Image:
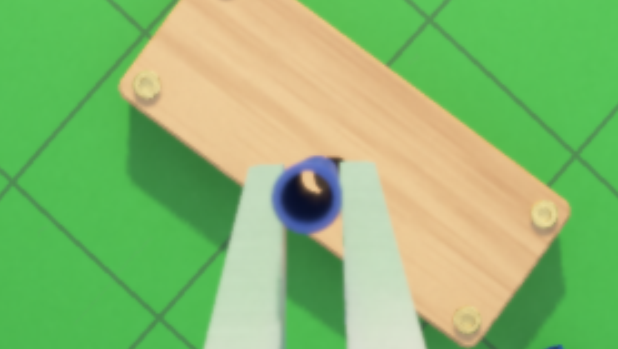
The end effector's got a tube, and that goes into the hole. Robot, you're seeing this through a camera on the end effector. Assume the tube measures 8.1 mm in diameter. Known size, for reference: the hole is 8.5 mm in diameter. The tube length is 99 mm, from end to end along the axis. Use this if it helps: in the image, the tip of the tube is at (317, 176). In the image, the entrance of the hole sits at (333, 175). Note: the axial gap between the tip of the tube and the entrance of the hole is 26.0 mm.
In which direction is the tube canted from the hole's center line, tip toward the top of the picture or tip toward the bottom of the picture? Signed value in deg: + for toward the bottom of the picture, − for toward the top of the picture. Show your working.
Tip at (317, 176)
50 mm back along its center line: (313, 184)
If it were straight, that would be at (322, 179)
The difference has a component of 5.0 px toward the bottom of the picture
At about 6.5 px/mm, that's 5.0 / 6.5 = 0.8 mm
Its back end leans asin(0.8 / 50) = 1° that way, so its tip points toward the top of the picture
Answer: -1

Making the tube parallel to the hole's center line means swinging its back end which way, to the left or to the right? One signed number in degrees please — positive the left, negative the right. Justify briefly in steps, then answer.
Tip at (317, 176)
50 mm back along its center line: (313, 184)
If it were straight, that would be at (322, 179)
The difference has a component of 8.3 px to the left
At about 6.5 px/mm, that's 8.3 / 6.5 = 1.3 mm
Its back end leans asin(1.3 / 50) = 1° that way, so its tip points to the right
Answer: -1
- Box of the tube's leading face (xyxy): [297, 155, 338, 196]
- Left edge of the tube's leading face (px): (297, 176)
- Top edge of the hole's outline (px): (333, 156)
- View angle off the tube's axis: 2°
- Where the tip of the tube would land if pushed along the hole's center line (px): (316, 175)
